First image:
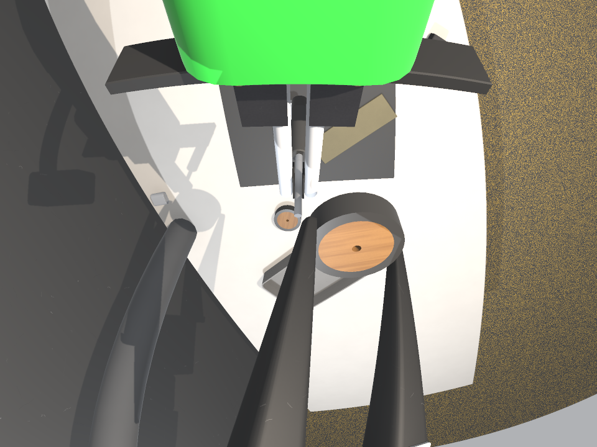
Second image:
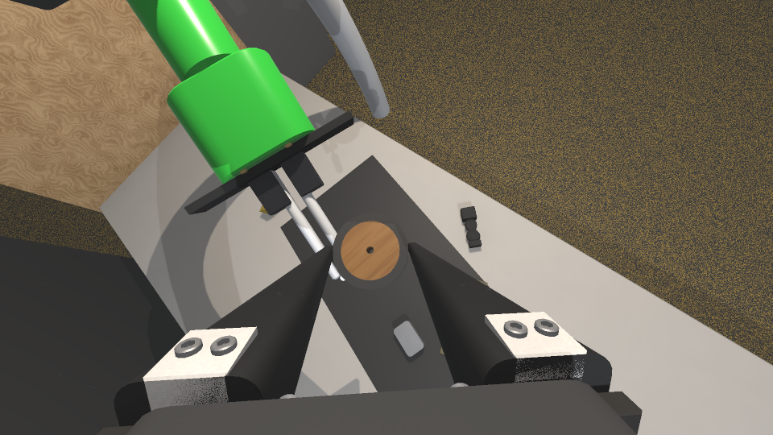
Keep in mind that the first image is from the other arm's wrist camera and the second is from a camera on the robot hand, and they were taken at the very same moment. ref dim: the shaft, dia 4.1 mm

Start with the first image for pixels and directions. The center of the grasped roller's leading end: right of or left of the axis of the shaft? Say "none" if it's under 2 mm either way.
right
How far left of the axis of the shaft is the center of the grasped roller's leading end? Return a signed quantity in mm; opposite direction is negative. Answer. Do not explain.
-28.4
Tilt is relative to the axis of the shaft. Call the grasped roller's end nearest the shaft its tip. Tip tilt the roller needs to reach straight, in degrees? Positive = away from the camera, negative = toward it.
-18.5°
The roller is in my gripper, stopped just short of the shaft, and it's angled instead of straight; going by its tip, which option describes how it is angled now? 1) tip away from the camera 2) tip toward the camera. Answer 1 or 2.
1
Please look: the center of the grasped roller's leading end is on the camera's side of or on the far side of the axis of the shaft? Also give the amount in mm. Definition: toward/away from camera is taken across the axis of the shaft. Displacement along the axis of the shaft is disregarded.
3.6 mm to the camera's side
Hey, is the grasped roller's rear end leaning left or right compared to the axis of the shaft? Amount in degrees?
3.4° right
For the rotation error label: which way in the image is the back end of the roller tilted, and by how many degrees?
Right, 3.4°
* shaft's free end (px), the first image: (298, 215)
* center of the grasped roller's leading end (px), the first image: (352, 227)
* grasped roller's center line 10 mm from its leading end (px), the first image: (355, 242)
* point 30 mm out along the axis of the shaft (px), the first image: (297, 269)
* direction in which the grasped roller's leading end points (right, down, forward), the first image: [-0.02, -0.70, 0.71]
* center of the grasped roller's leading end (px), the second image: (372, 252)
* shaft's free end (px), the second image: (343, 277)
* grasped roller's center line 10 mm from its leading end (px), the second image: (370, 250)
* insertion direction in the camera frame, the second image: [-0.06, -0.06, 1.00]
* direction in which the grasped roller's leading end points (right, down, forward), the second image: [0.08, 0.23, 0.97]
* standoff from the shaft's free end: 9.4 mm
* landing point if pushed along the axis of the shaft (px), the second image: (372, 250)
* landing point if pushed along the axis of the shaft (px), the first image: (351, 211)
